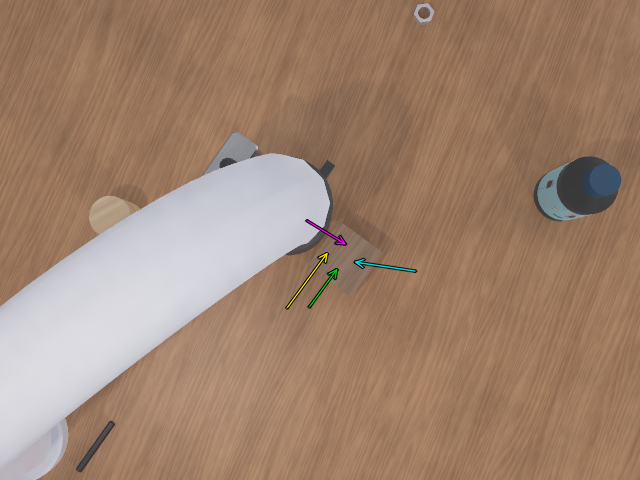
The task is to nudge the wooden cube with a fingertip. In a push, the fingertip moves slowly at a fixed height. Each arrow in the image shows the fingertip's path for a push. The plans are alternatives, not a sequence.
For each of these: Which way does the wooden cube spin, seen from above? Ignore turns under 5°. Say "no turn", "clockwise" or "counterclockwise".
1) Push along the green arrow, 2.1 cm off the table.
no turn
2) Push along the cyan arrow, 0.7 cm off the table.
no turn
